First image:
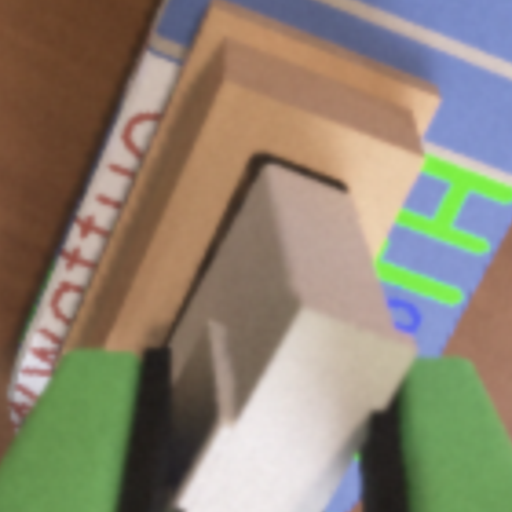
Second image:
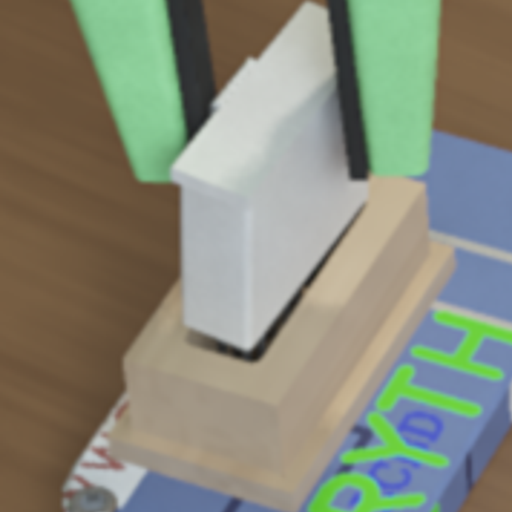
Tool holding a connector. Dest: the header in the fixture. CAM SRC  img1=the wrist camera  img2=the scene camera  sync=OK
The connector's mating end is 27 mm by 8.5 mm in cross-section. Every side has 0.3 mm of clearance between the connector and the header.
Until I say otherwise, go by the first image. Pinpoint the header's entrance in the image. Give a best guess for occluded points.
(239, 301)
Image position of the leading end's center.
(240, 308)
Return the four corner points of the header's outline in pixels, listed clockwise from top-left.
(253, 147), (353, 185), (226, 443), (131, 411)
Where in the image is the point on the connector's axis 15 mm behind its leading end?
(256, 412)
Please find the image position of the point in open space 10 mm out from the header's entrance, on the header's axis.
(240, 363)
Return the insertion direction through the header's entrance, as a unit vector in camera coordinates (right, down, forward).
[-0.06, -0.38, 0.92]
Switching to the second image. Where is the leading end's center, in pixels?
(276, 258)
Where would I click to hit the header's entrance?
(276, 270)
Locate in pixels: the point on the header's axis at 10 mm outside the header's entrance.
(270, 202)
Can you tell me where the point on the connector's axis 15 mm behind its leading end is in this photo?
(277, 160)
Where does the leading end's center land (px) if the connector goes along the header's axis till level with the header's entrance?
(277, 268)
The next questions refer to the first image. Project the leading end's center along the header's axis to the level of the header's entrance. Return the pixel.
(240, 299)
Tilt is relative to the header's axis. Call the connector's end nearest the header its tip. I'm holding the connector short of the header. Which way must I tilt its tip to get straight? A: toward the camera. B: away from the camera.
B
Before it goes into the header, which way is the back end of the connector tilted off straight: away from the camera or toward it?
The back end is tilted 2.0° away from the camera.
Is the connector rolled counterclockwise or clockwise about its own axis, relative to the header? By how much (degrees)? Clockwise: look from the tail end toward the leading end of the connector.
2.9° clockwise
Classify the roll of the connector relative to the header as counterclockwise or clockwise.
Clockwise
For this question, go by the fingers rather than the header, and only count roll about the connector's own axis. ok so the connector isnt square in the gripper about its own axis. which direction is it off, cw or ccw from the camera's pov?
cw
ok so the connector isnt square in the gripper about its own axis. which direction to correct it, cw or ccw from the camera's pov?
ccw
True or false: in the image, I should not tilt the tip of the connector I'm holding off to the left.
True
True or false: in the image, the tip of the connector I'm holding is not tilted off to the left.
False
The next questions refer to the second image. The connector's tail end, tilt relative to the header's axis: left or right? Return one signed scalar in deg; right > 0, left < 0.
4.2
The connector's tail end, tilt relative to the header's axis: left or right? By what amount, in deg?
4.2° right
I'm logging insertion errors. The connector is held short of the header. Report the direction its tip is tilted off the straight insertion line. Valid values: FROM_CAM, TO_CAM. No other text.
FROM_CAM
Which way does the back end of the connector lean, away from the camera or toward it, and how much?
Toward the camera, 2.6 degrees.
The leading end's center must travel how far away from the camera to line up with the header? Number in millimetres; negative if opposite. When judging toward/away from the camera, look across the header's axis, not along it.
0
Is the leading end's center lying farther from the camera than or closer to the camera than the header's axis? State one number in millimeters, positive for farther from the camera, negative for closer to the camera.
0
